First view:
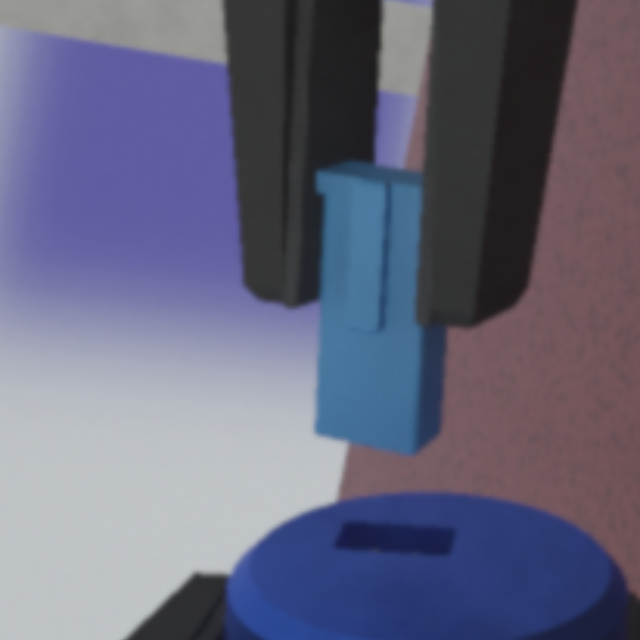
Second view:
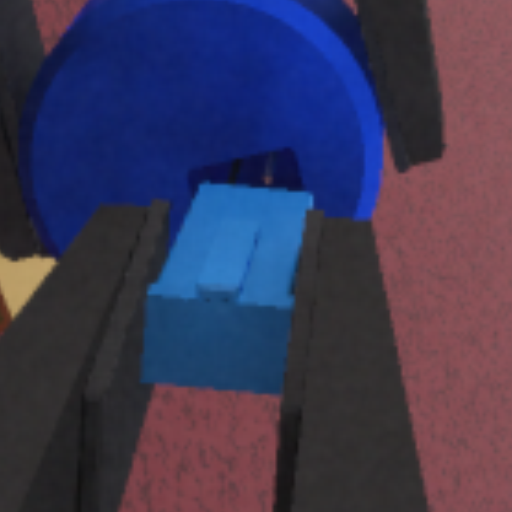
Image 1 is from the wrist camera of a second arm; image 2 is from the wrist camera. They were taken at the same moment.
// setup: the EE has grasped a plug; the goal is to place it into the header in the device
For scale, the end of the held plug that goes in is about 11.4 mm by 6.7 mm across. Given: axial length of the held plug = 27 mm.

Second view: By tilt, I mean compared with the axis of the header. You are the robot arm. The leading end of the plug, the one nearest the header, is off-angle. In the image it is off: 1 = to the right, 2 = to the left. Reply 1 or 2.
1
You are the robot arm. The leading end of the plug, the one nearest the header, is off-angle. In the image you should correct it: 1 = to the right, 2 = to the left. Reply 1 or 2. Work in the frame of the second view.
2
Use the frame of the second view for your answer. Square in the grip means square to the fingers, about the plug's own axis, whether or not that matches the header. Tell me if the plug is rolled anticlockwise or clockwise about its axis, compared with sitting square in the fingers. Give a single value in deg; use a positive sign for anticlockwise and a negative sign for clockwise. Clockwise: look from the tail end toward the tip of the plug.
-1.2
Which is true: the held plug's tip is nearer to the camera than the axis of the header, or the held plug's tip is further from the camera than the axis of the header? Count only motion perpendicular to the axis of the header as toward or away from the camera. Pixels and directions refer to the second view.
Nearer
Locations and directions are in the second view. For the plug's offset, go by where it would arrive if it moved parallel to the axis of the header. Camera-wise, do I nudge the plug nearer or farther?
farther
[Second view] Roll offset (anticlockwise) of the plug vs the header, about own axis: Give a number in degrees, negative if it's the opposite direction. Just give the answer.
-18.0
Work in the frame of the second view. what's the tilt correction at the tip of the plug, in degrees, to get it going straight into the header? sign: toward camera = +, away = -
+3.1°
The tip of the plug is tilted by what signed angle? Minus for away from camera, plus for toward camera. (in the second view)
-3.1°
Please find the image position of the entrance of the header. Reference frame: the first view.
(396,538)
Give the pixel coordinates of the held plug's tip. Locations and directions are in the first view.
(378,435)
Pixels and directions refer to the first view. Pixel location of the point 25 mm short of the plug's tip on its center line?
(391,192)
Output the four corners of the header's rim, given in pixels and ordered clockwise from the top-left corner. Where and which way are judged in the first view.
(344,520), (457,528), (450,556), (331,548)
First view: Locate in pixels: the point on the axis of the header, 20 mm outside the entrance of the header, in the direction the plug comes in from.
(407,347)
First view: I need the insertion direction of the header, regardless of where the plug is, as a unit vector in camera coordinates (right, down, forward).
[-0.07, 0.99, 0.09]
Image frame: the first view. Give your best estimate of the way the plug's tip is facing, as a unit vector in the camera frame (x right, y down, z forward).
[-0.08, 0.98, 0.16]
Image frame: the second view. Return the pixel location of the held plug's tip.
(254,220)
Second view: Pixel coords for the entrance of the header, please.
(247,190)
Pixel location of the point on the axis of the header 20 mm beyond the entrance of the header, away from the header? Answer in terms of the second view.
(224,280)
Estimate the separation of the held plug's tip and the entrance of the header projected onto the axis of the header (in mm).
11.1 mm
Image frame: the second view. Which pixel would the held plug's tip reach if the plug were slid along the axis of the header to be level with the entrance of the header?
(264,174)
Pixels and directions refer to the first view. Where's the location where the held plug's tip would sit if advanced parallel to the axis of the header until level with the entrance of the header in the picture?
(372,541)
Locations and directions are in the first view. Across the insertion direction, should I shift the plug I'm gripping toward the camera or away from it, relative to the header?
I should shift it away from the camera.
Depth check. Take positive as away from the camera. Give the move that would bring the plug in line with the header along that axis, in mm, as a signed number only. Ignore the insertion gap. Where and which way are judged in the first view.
+0.9
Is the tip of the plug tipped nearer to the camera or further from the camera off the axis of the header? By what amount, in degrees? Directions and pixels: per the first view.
Further, 3.7°
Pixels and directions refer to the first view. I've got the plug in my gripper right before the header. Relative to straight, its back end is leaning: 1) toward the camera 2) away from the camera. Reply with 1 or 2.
1
